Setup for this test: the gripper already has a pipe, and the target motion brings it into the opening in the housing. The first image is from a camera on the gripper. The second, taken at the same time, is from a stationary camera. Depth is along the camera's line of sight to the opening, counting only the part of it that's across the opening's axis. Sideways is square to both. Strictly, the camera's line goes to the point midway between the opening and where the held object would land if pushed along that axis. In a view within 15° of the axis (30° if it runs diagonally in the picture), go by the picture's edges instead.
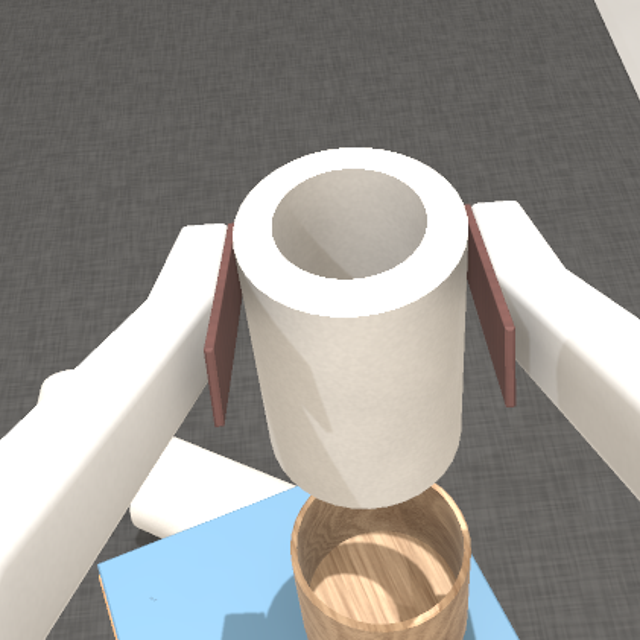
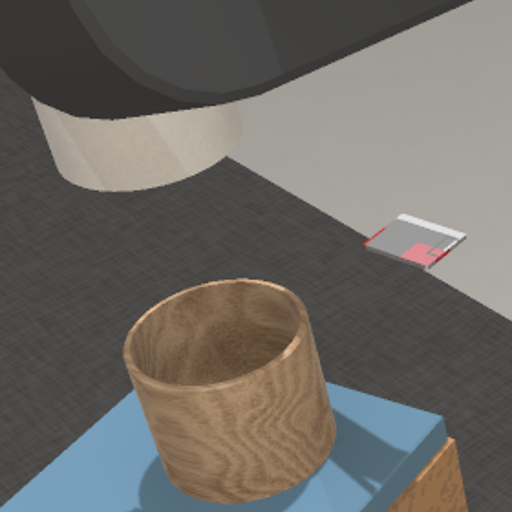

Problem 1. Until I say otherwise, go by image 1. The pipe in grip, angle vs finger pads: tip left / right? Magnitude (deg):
0°
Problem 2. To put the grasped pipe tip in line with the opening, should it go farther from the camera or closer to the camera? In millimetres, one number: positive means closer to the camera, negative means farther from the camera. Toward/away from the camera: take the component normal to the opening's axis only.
0
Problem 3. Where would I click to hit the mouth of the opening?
(379, 542)
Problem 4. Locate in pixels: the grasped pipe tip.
(364, 423)
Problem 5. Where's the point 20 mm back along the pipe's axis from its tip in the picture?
(358, 351)
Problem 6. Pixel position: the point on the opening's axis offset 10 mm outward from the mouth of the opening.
(377, 517)
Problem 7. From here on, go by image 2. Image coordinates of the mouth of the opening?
(215, 331)
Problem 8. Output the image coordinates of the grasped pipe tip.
(150, 141)
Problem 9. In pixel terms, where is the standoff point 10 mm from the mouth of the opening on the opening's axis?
(202, 290)
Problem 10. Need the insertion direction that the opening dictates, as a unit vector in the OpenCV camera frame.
[0.08, 0.76, 0.65]
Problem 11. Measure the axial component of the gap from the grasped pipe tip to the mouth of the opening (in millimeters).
43
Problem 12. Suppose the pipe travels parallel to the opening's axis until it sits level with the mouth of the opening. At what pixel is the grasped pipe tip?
(211, 334)
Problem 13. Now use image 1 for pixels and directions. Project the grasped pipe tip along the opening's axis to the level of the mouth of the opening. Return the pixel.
(373, 544)
